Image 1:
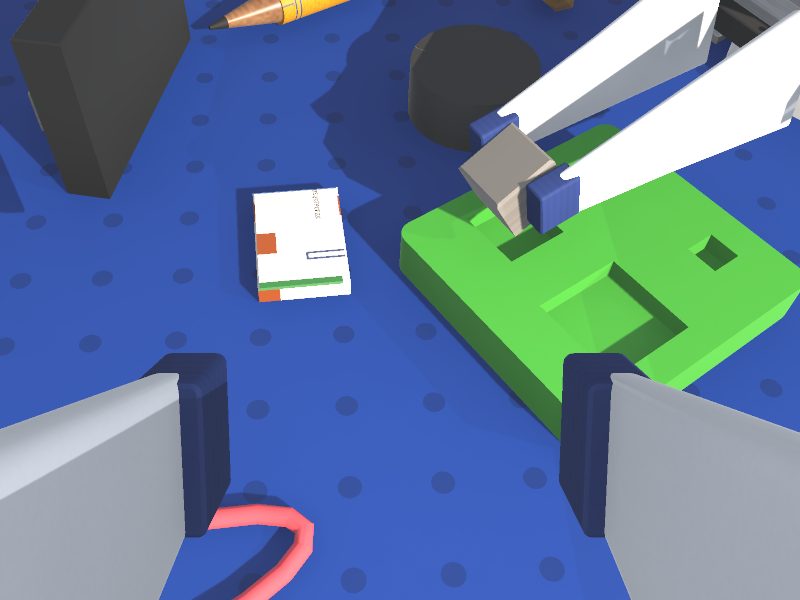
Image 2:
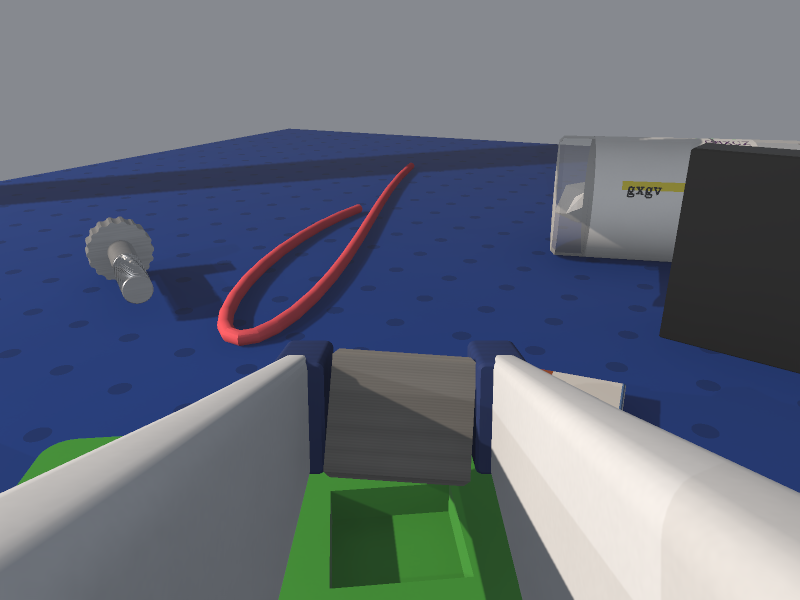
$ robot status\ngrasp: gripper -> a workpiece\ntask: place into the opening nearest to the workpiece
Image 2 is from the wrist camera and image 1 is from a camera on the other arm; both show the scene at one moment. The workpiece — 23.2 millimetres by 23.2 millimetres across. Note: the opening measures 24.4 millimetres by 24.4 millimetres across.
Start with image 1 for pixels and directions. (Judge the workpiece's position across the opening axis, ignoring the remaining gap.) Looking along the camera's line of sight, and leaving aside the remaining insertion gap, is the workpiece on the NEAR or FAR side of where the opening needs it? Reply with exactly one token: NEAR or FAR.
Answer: FAR
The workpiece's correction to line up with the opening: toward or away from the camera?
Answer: Toward
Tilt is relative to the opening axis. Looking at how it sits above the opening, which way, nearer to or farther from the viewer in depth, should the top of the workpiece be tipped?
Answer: Away from the viewer
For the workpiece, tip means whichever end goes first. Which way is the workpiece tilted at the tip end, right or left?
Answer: Right
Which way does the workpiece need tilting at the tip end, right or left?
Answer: Left
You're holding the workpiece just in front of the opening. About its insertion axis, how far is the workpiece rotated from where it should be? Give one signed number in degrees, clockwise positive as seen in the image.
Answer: +6°
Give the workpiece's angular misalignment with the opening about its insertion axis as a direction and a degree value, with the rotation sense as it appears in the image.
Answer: clockwise 6 deg
